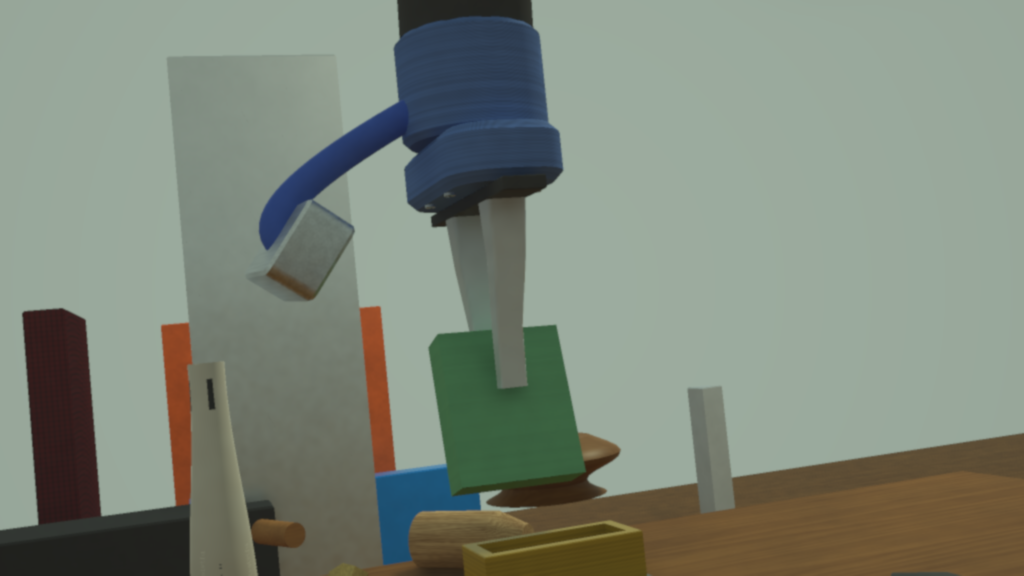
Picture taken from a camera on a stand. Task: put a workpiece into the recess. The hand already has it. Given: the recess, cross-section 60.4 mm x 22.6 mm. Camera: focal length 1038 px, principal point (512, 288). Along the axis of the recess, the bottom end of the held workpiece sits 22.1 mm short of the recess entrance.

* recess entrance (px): (551, 537)
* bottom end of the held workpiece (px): (518, 484)
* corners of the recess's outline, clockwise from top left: (476, 544), (604, 523), (626, 530), (492, 553)
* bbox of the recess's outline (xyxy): [476, 523, 626, 553]
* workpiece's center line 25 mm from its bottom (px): (509, 429)
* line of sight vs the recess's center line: 79°
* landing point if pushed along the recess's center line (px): (523, 534)
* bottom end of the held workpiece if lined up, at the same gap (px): (546, 485)
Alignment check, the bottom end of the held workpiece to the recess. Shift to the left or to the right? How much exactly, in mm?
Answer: right, 12 mm
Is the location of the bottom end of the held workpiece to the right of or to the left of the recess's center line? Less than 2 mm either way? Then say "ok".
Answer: left
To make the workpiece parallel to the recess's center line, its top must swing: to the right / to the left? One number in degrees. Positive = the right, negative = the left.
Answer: +5
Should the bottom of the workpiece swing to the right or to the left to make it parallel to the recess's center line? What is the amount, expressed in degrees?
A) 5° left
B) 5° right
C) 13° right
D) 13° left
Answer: A
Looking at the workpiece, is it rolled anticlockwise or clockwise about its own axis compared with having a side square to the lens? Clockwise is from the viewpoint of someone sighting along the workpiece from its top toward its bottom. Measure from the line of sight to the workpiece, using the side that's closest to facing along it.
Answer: anticlockwise
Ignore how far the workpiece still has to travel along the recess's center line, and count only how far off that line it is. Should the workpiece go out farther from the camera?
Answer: No
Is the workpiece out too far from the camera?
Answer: Yes
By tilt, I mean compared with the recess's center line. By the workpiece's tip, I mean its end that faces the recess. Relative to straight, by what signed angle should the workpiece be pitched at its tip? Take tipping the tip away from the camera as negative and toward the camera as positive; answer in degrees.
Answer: -17°
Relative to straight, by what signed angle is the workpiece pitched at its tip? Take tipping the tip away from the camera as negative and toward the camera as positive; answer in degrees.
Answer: +17°
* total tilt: 17°
